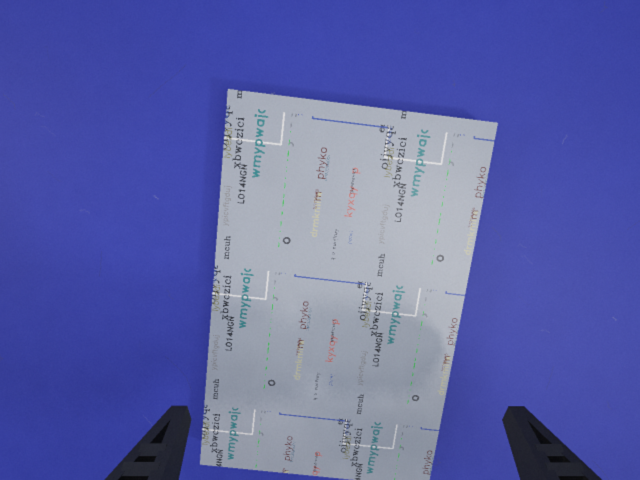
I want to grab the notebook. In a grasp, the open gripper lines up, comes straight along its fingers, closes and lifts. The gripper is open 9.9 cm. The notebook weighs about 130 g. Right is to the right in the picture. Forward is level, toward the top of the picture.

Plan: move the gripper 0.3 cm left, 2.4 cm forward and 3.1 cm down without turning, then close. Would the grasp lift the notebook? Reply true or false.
true

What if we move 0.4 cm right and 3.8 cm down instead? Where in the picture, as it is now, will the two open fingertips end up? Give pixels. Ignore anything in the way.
(227, 356) and (473, 357)
